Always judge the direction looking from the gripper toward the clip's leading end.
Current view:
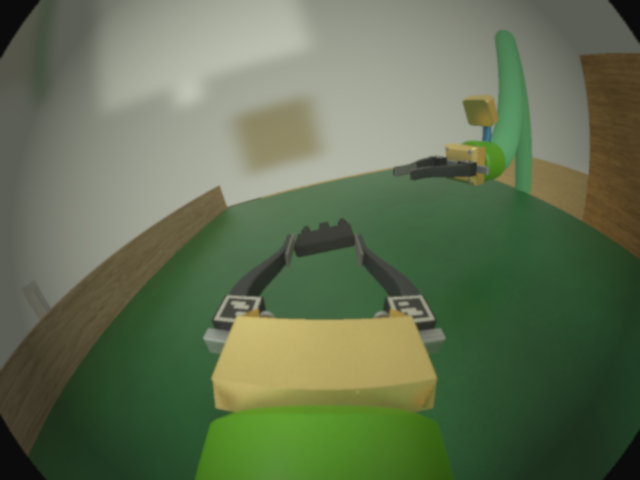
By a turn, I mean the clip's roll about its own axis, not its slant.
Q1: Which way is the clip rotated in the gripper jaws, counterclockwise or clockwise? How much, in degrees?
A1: counterclockwise, 13 degrees
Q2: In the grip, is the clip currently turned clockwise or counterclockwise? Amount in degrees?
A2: counterclockwise, 13 degrees
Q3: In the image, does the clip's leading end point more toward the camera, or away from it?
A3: away
